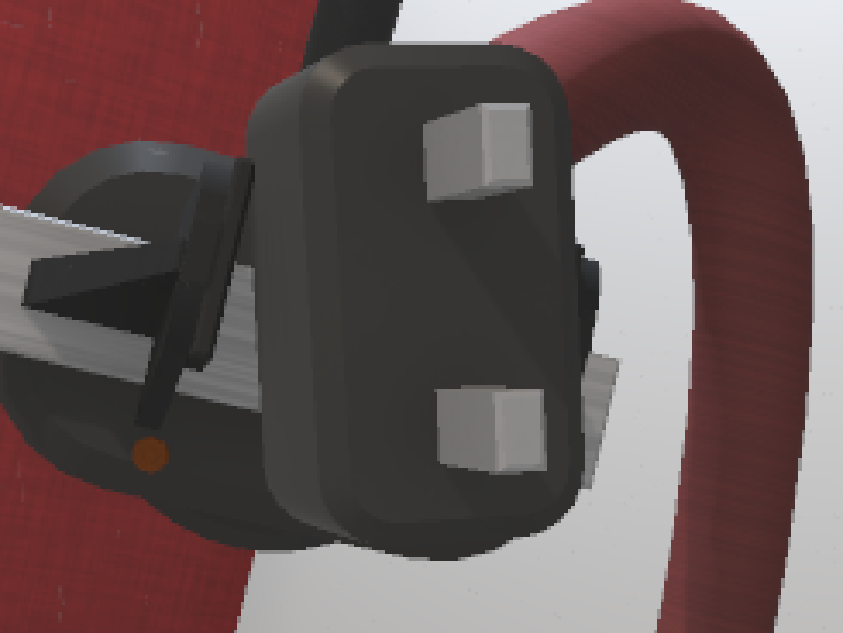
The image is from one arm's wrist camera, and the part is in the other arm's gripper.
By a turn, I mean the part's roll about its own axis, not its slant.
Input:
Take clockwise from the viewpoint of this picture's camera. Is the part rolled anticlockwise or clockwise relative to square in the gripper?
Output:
Anticlockwise
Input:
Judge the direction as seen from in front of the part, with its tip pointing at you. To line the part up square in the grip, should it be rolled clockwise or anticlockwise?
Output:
Clockwise
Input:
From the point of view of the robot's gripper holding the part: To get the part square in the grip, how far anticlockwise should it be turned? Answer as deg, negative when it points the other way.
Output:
16
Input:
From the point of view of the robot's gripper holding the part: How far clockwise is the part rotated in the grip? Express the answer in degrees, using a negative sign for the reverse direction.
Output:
16
